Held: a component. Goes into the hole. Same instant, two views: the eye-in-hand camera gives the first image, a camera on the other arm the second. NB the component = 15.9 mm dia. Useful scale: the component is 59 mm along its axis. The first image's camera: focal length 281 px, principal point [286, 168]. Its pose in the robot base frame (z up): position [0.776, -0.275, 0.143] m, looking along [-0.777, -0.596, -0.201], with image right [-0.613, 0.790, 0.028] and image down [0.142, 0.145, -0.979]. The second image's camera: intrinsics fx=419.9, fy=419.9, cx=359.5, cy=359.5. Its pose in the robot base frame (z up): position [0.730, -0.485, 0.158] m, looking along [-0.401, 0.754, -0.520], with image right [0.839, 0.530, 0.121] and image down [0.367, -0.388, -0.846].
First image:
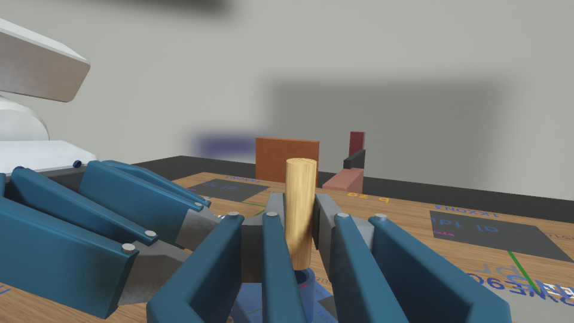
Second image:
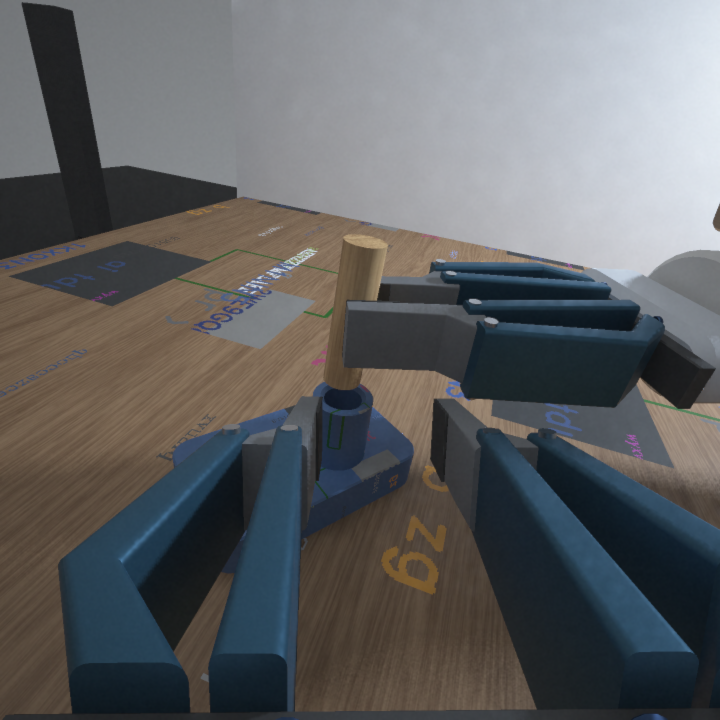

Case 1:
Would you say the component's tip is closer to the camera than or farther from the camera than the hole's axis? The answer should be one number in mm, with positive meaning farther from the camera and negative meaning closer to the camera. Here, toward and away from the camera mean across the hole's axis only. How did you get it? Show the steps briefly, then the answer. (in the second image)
The second image: lower end at [341, 379], hole at [343, 395]
The first image: lower end at [296, 261], hole at [292, 274]
Let g be the gap along the axis, d the offset away from the second image's camera, and s the offset to the right in the second image
s ≈ -1.5 mm
In the second image it looks 6.9 mm out along the axis: 0.8 g + 0.59 d = 6.9
In the first image it looks 2.3 mm across the axis (right is positive): 1.0 d - 0.09 s = 2.3
Solving: g = 7.0 mm, d = 2.2 mm
Answer: 2.2
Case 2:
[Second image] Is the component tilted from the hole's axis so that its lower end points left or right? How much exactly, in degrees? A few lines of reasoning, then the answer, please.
Lower end at [341, 379]
50 mm back along its center line: [361, 265]
If it were straight, that would be at [355, 265]
The difference has a component of 6.0 px right
At about 2.77 px/mm, that's 6.0 / 2.77 = 2.2 mm
Its tail end leans asin(2.2 / 50) = 3° that way, so its lower end points left
Answer: 3° left
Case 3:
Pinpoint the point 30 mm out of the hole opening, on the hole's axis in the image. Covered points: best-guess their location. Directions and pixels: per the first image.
[294, 224]
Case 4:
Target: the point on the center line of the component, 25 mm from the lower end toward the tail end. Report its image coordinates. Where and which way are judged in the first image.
[298, 221]
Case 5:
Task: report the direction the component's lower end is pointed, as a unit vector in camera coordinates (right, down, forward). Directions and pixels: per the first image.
[-0.03, 0.97, 0.24]
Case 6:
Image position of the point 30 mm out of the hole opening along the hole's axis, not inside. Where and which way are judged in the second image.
[351, 334]
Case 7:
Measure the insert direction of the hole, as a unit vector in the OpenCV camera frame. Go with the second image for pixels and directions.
[-0.12, 0.85, 0.52]
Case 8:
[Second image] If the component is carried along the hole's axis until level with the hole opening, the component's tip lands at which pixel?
[340, 392]
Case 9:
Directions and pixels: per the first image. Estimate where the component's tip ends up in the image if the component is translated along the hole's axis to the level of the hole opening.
[296, 273]
